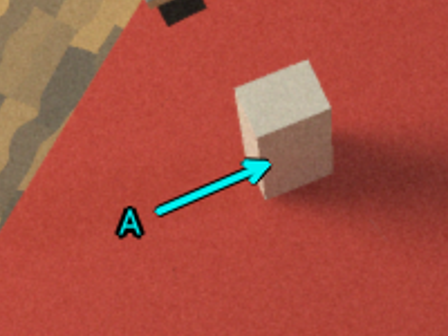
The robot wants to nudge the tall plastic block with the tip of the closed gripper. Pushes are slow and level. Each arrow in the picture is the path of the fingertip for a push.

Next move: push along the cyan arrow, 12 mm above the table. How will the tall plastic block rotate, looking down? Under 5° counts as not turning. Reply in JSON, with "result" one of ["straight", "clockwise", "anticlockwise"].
{"result": "straight"}
